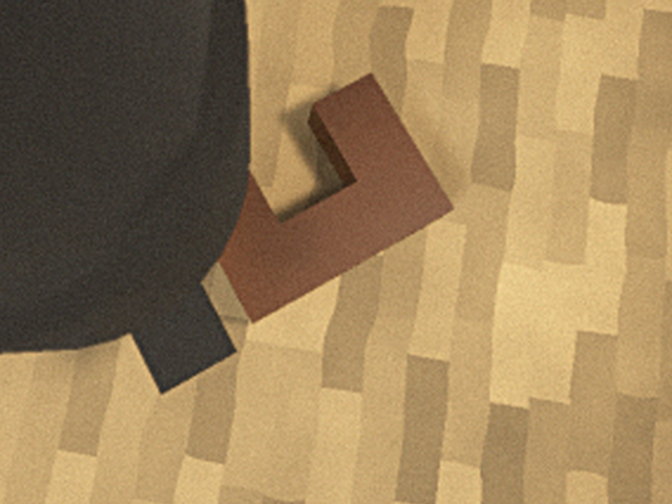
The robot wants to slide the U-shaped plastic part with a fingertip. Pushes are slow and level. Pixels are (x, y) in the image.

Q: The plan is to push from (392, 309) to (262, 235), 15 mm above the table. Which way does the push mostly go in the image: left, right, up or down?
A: left

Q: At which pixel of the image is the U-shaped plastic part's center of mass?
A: (316, 207)

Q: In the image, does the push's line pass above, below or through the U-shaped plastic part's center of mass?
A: Below it

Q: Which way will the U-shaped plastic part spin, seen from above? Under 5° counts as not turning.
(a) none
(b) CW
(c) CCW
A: b
